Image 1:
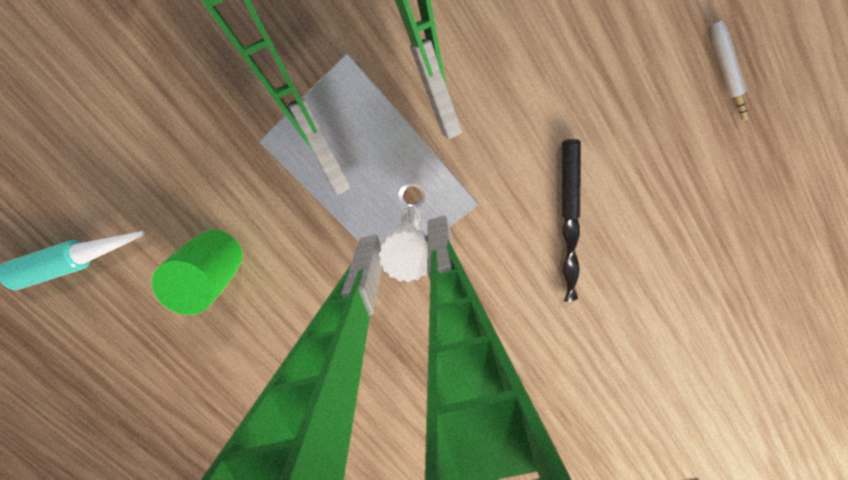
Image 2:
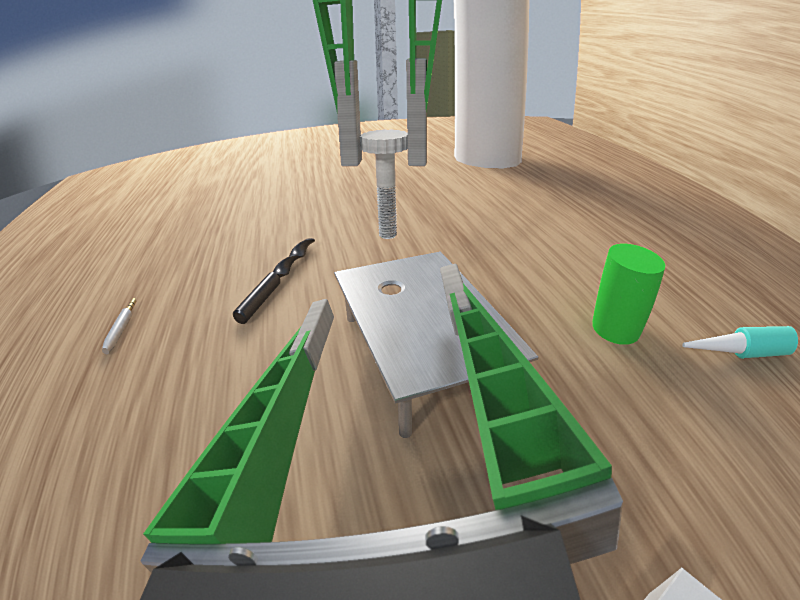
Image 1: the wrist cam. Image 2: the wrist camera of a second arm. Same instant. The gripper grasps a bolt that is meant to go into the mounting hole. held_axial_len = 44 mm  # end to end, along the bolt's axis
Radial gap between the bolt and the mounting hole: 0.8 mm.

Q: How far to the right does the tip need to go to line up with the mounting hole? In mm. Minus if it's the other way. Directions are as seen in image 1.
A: -0.3

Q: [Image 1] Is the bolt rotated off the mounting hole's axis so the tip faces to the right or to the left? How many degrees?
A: 0 degrees

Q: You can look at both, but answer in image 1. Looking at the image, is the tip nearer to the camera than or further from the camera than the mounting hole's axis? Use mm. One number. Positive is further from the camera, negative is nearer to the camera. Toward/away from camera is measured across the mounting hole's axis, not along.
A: -0.6

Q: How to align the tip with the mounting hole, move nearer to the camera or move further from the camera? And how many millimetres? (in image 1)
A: further, 0.6 mm

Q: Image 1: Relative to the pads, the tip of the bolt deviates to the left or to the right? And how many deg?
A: 0 degrees
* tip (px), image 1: [410, 214]
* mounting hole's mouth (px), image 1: [412, 196]
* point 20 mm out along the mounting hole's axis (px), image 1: [410, 210]
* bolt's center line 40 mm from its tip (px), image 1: [407, 252]
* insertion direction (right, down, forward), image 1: [0.01, -0.40, 0.92]
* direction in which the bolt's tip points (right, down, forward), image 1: [0.01, -0.40, 0.92]
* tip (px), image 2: [388, 235]
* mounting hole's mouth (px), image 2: [391, 287]
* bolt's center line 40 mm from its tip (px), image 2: [384, 144]
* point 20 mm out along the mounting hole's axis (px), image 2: [389, 249]
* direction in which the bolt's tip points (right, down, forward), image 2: [0.02, 0.83, 0.56]
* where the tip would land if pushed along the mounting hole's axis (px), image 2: [390, 287]
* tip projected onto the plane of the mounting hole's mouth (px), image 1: [412, 195]

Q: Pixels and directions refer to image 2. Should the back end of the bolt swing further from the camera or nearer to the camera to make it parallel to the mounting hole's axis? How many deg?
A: 0 degrees
